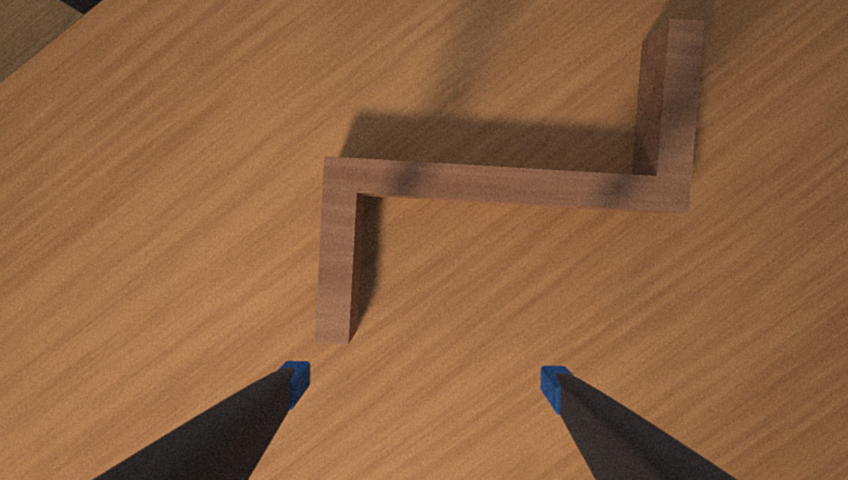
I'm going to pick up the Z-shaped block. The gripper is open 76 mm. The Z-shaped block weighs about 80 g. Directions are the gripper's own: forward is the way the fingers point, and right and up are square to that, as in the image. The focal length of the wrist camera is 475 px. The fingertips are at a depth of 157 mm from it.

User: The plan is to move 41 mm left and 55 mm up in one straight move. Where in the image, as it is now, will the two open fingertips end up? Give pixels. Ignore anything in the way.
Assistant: (186, 206) and (418, 210)

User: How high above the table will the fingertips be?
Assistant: 91 mm

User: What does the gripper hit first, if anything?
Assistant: Nothing

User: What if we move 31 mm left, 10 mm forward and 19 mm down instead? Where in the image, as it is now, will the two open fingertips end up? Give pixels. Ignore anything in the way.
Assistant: (229, 415) and (443, 419)

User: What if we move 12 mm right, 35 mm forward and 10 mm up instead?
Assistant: (362, 322) and (550, 325)
